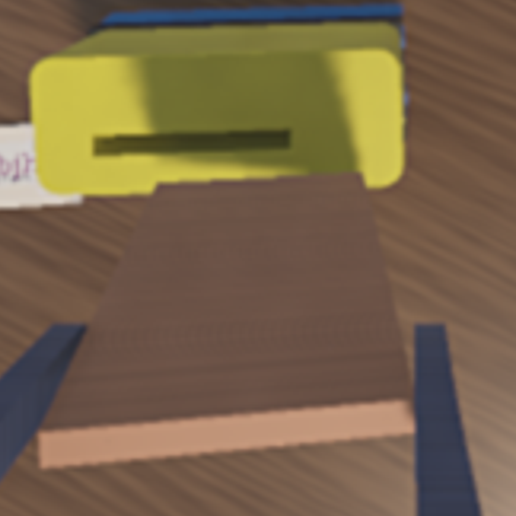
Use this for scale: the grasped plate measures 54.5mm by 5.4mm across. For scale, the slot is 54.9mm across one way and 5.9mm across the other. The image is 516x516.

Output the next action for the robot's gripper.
Swing the grasped plate's back end 8° to the left, pivoting on its tip. Move the grasped plate 20.5 mm to the left and 9.6 mm toward the top of the picture. Then guide it straight in.
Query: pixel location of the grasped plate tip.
[262, 186]
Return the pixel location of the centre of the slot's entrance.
[191, 143]
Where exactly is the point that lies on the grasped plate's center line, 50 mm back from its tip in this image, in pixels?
[252, 274]
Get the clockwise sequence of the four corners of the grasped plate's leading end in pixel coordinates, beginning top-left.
[156, 181], [363, 171], [363, 191], [157, 201]
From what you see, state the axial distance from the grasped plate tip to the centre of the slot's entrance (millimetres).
6.6 mm
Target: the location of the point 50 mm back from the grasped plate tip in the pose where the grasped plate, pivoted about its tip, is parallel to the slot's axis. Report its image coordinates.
[218, 275]
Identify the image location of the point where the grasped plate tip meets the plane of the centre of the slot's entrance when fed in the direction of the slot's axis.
[266, 177]
